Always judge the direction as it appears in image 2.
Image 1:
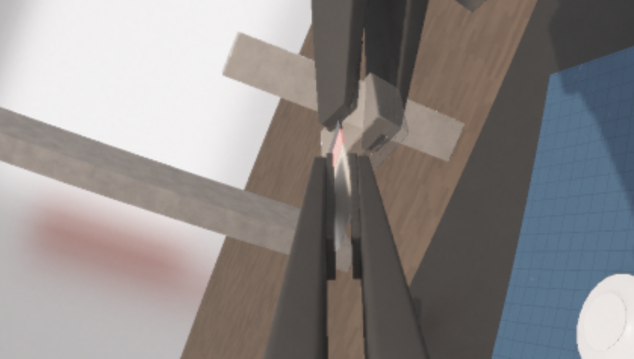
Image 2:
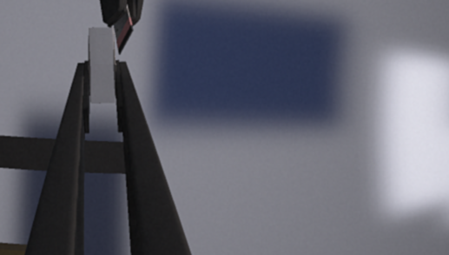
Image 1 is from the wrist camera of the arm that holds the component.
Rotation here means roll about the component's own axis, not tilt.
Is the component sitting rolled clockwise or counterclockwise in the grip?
Counterclockwise
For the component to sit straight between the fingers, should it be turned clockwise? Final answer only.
Yes
